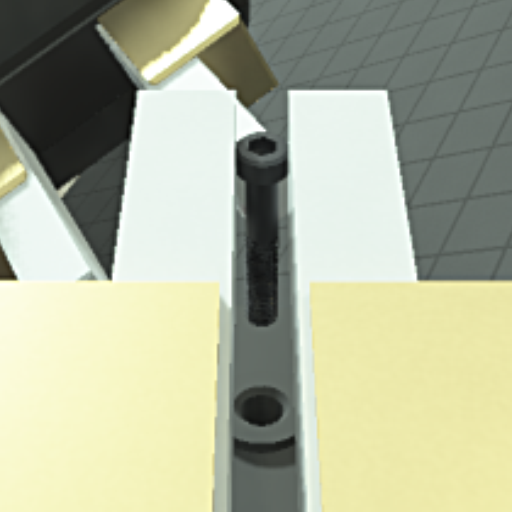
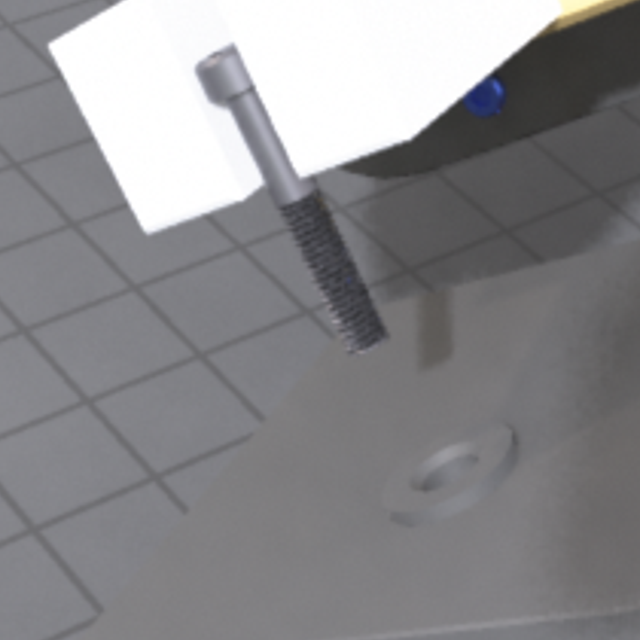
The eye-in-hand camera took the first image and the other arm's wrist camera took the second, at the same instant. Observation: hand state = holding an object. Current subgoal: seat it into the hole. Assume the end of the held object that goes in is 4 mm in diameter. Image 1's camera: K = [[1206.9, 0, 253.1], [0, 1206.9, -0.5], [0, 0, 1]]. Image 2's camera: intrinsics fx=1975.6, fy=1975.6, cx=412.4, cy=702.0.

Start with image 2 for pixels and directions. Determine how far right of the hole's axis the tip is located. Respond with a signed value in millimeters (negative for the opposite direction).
-0.6

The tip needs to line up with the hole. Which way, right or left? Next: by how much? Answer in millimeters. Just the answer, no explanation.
right, 0.6 mm

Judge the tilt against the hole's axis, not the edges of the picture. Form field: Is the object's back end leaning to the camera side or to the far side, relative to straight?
The back end leans 6° to the far side.

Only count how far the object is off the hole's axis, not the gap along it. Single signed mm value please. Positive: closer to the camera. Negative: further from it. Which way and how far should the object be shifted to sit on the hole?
-0.8

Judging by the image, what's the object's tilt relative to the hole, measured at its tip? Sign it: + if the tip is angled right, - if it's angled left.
-4°

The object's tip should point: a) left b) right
b
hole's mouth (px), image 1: [261, 405]
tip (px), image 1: [261, 315]
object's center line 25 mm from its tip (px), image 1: [262, 153]
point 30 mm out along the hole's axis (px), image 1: [261, 203]
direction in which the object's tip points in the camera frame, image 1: [0.00, 0.86, 0.52]
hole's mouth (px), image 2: [445, 466]
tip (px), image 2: [369, 346]
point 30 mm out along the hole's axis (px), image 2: [272, 162]
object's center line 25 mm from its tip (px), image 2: [232, 60]
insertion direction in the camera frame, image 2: [0.47, 0.74, 0.48]
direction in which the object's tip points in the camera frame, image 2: [0.42, 0.82, 0.40]
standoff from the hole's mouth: 13.2 mm
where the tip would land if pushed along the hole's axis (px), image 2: [442, 473]
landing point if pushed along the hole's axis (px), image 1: [261, 400]
